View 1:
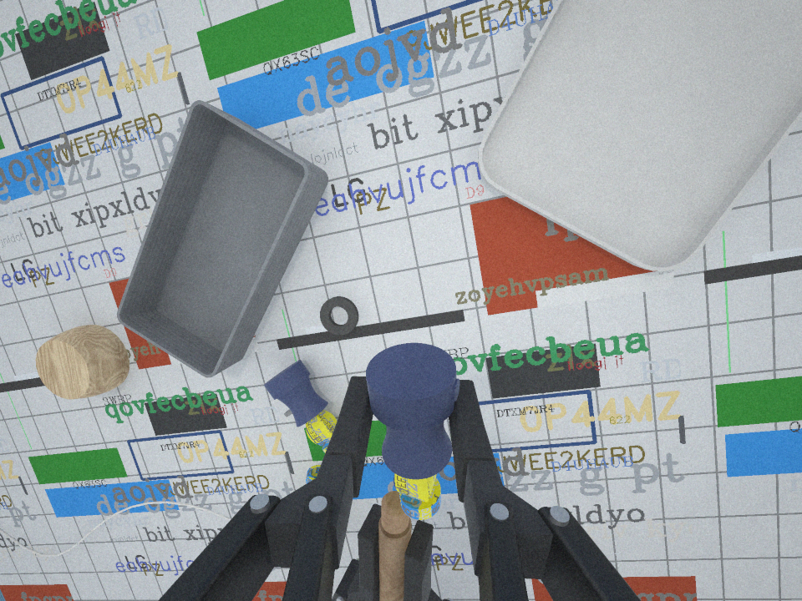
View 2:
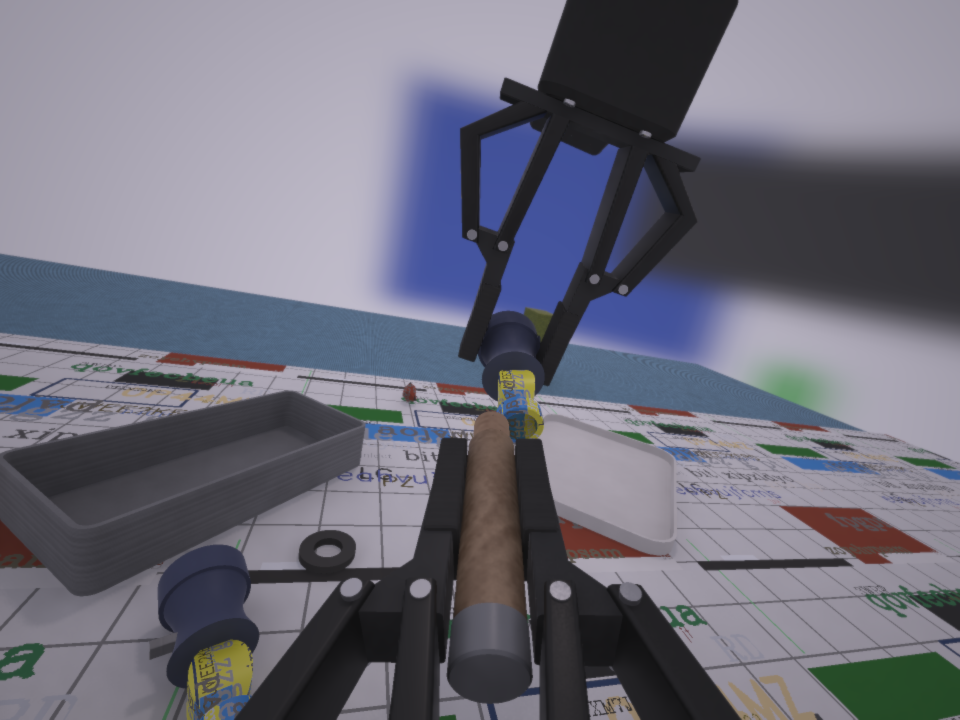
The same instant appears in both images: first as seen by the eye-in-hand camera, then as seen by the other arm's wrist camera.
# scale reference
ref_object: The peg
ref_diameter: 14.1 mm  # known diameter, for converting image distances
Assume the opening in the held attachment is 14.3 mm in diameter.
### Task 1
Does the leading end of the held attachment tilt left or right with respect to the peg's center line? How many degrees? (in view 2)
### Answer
2° right
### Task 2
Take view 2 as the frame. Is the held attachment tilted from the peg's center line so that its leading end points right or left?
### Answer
Right
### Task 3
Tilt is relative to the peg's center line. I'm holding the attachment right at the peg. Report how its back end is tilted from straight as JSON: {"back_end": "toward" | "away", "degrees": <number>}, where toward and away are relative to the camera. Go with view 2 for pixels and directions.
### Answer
{"back_end": "toward", "degrees": 7}
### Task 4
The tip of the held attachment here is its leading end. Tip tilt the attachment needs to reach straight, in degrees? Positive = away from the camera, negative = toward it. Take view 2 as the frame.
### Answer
-7°
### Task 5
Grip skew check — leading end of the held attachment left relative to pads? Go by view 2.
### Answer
No
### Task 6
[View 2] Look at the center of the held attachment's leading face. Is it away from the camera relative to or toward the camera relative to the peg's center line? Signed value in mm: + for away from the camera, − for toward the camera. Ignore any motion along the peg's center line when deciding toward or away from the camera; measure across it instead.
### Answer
3.8
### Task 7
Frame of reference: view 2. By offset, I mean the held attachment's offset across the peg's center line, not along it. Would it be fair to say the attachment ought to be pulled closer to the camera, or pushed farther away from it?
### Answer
pulled
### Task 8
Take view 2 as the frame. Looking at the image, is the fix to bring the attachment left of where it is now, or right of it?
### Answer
The fix is to bring it left.
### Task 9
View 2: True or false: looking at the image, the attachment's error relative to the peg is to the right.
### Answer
True
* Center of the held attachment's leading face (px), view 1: x=420, y=499
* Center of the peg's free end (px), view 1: x=395, y=500
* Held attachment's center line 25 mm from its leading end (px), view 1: x=418, y=465
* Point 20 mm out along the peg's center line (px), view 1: x=395, y=469
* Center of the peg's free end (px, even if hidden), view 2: x=491, y=423
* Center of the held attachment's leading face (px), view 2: x=520, y=427
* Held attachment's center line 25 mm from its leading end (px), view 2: x=515, y=392
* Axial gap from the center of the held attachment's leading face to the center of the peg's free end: 2.4 mm
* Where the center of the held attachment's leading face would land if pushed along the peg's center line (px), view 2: x=520, y=430
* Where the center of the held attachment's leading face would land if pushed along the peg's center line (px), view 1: x=420, y=503
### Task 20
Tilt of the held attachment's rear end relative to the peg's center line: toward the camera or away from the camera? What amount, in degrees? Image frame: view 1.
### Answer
6° toward
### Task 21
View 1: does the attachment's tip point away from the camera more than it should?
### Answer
yes
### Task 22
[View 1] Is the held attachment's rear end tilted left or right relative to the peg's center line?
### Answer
Left
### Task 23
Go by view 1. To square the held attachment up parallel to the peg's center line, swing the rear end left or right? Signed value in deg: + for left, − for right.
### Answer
-5
